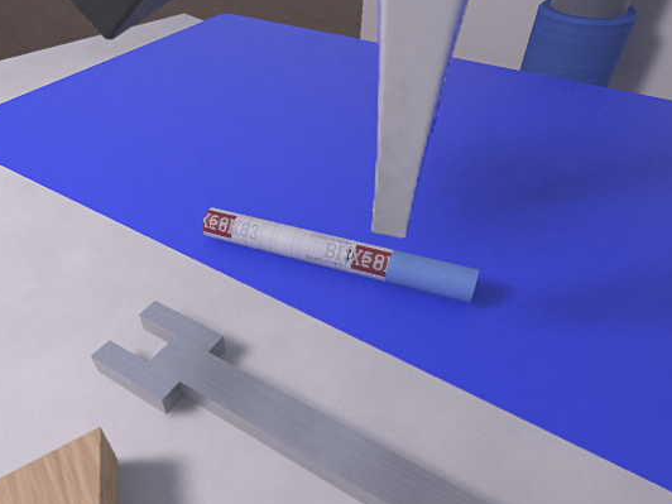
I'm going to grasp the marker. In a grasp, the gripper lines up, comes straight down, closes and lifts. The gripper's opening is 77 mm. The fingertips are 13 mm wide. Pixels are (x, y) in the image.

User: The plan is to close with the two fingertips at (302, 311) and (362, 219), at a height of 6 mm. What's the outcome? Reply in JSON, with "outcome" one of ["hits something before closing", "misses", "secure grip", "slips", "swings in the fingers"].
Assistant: {"outcome": "secure grip"}
